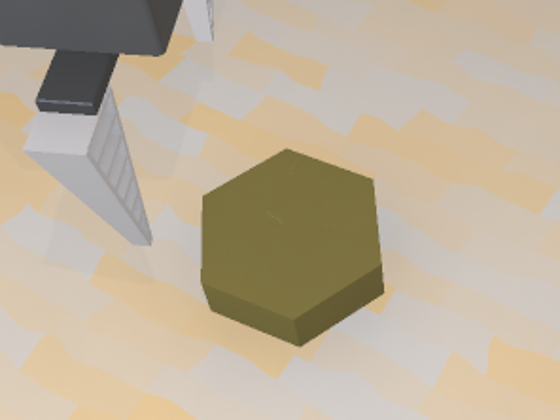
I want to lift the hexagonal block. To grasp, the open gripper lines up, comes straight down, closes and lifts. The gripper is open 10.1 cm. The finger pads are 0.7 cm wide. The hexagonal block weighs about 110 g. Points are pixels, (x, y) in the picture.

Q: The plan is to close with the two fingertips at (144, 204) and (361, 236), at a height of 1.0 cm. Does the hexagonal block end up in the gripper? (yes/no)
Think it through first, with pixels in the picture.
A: Way in: a finger hits the hexagonal block at (361, 212).
Answer: no
